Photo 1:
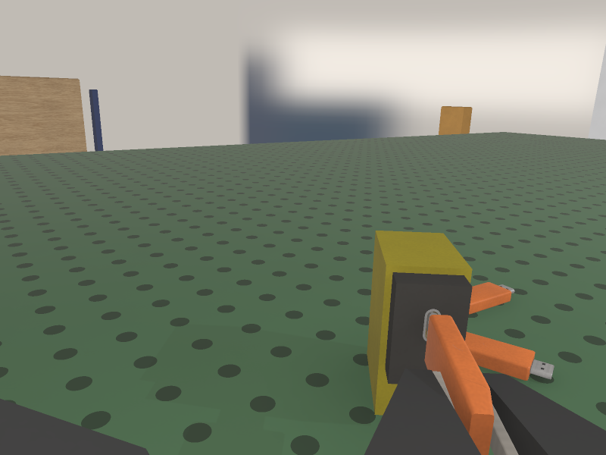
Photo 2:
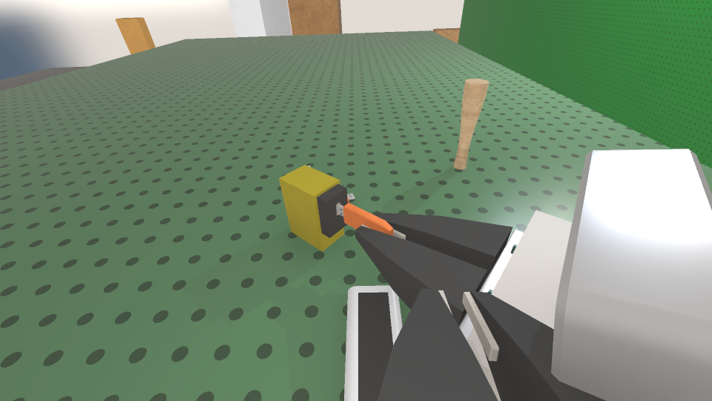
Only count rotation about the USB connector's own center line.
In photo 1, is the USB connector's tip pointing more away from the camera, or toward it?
away
